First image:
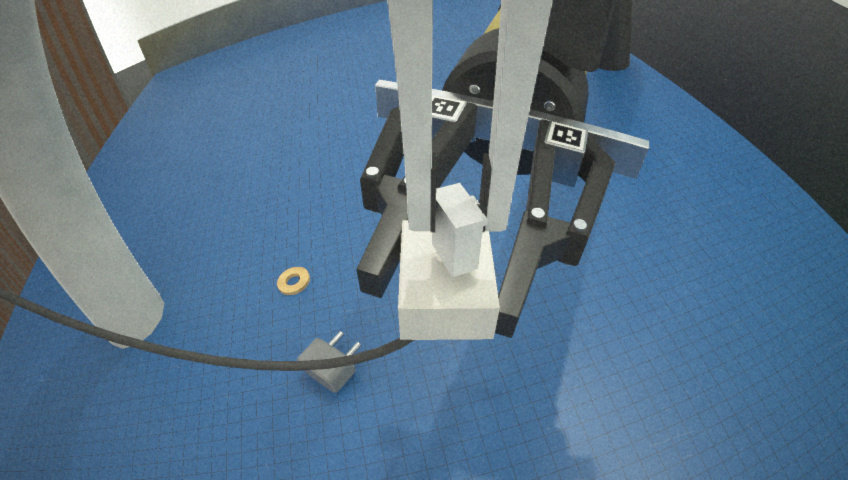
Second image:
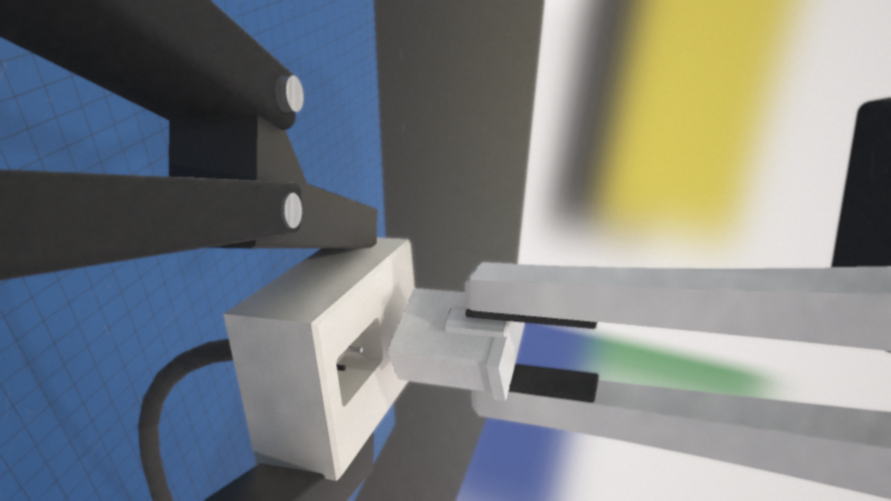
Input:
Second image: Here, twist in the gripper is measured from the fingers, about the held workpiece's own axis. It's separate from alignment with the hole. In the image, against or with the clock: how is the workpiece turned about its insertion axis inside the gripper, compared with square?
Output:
against the clock

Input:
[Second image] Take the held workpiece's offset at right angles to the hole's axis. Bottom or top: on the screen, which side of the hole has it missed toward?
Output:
top

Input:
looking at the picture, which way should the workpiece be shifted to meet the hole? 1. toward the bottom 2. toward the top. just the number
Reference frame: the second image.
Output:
1

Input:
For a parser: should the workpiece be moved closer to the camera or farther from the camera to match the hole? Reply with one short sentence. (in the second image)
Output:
It should be moved closer to the camera.

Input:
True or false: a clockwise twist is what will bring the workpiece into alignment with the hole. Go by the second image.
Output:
True

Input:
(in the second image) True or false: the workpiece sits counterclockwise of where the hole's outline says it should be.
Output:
True.

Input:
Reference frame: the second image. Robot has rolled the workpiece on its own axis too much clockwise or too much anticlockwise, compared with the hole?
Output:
anticlockwise
